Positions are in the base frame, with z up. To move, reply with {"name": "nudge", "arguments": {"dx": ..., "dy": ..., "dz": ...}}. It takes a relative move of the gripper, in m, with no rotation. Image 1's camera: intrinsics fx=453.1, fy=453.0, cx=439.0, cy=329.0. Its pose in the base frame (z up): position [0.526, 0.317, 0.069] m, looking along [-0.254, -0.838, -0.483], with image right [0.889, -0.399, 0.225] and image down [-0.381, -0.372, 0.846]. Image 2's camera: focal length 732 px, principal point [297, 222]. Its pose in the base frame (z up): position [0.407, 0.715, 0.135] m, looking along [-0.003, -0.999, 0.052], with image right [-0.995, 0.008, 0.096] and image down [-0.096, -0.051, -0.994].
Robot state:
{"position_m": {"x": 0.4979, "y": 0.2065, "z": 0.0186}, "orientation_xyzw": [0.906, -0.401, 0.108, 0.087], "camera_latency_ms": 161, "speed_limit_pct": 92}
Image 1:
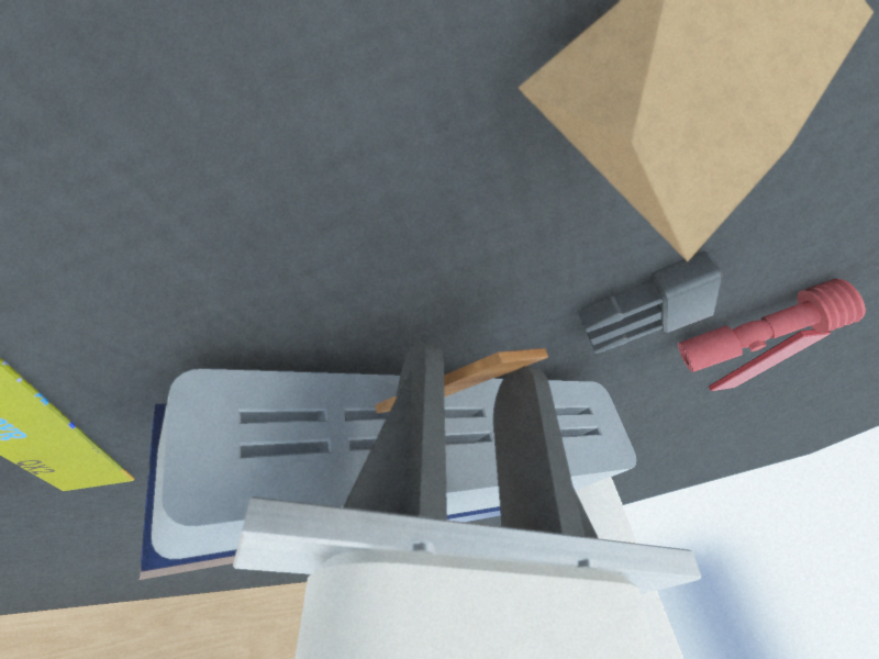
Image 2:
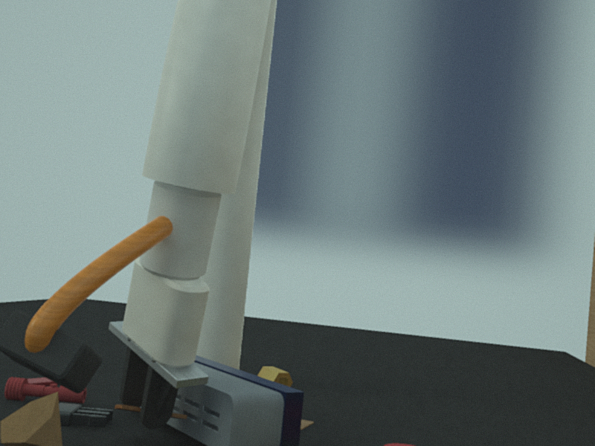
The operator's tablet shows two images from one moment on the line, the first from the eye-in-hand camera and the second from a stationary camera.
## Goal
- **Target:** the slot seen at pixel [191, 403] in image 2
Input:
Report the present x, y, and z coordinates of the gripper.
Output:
{"x": 0.4979, "y": 0.2065, "z": 0.0186}
